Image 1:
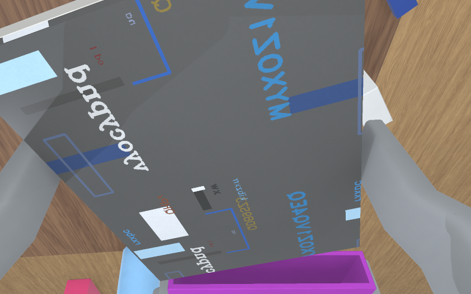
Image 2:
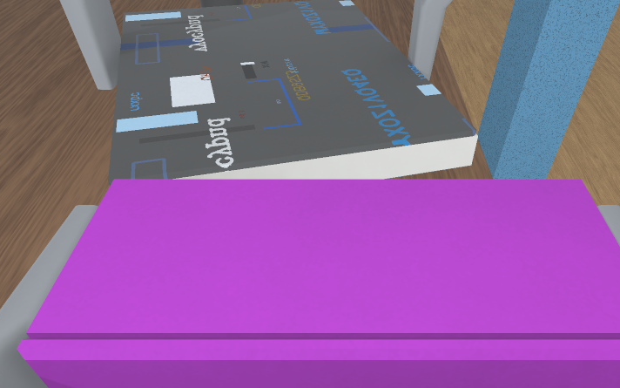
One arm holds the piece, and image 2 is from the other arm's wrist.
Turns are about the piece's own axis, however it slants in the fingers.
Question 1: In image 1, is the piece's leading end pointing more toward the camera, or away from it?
away
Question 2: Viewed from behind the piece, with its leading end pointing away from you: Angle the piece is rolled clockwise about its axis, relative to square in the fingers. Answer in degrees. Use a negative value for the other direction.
0
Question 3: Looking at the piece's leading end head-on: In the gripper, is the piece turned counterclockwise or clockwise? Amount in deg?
0°
